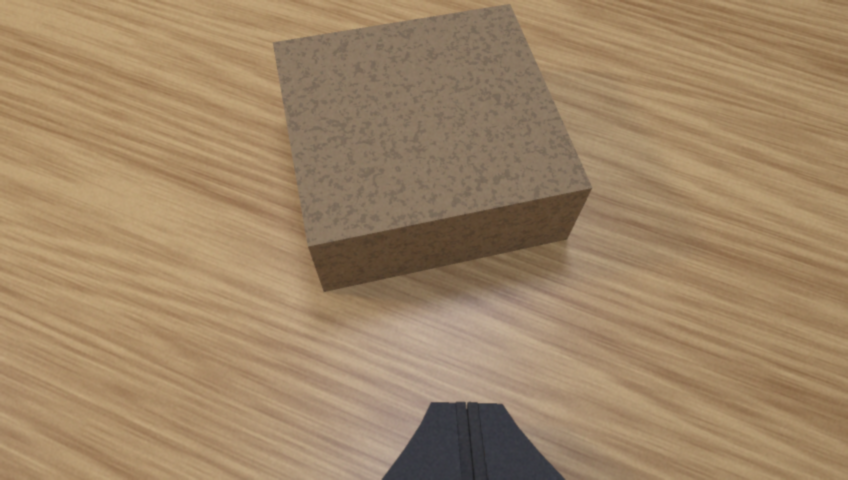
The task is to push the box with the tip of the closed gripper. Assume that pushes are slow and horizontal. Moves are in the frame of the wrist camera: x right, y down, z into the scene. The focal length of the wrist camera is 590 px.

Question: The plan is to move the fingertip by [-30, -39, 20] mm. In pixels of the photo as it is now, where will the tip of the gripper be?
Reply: [336, 233]

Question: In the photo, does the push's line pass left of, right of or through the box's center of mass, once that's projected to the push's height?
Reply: Left of it

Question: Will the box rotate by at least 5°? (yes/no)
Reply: yes
